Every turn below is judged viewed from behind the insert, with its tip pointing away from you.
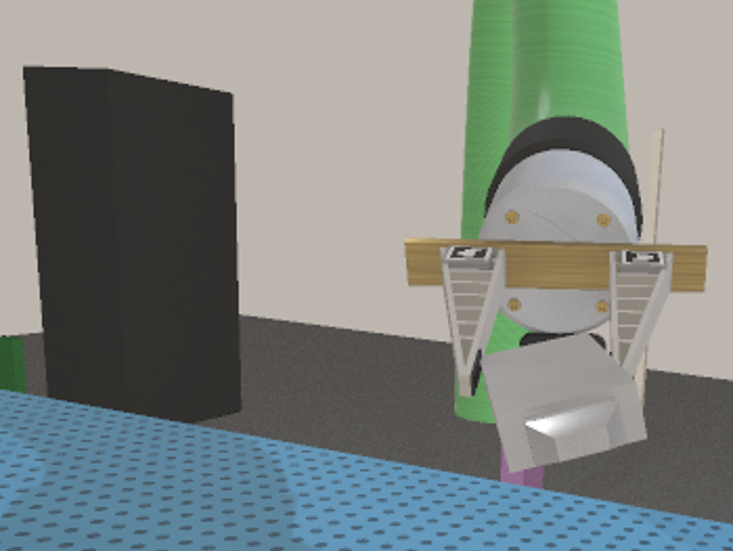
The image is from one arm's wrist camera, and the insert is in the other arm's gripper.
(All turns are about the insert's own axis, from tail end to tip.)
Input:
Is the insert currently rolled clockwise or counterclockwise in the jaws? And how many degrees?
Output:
Clockwise, 12.6°
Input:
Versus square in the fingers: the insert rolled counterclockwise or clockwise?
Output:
Clockwise
